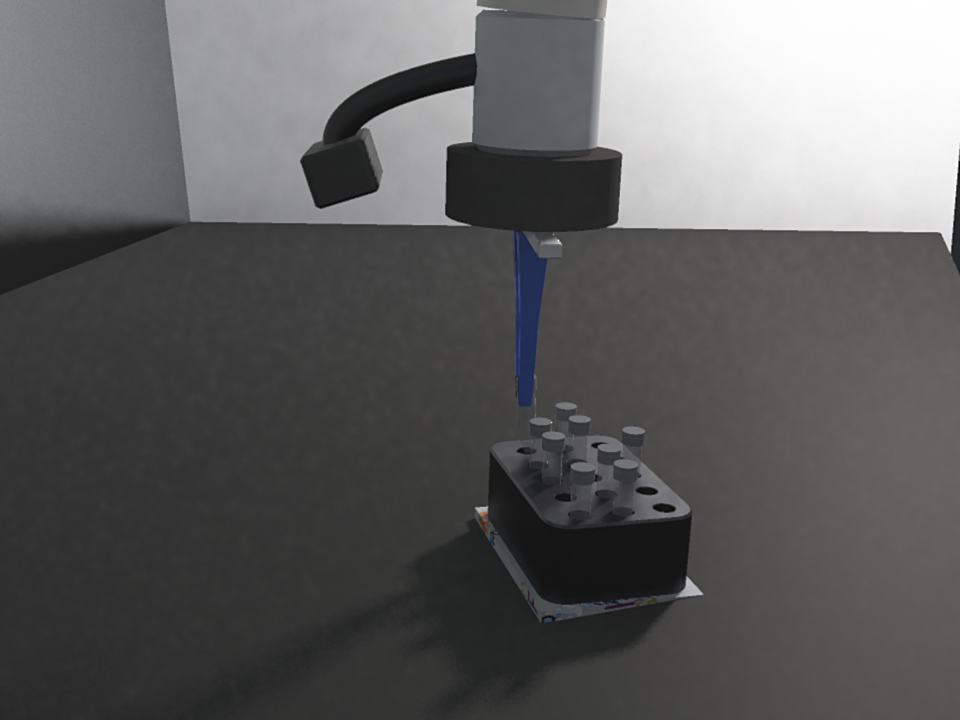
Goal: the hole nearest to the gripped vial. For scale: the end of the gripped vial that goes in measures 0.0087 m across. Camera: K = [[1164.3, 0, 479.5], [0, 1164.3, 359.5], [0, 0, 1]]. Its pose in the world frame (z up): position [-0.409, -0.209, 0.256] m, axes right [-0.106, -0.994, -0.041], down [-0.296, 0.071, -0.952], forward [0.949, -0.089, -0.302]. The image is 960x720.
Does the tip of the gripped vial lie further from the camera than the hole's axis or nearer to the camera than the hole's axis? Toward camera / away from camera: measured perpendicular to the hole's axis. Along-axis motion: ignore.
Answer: Nearer
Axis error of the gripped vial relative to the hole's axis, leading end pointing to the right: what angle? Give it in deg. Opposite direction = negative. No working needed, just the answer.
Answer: 4
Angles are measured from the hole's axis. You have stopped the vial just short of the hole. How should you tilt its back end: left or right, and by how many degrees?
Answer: Right, 4°
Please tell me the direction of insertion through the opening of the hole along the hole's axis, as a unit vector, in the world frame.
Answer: [-0.01, 0.07, -1.00]
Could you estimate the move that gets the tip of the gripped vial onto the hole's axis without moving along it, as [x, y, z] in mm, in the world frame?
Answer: [5.1, 0.0, -0.1]
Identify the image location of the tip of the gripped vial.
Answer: [527, 452]
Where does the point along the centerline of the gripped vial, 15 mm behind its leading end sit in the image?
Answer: [527, 423]
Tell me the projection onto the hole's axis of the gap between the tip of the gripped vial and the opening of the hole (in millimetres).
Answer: 1.2
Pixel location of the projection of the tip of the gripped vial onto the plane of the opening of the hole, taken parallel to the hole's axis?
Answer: [527, 454]
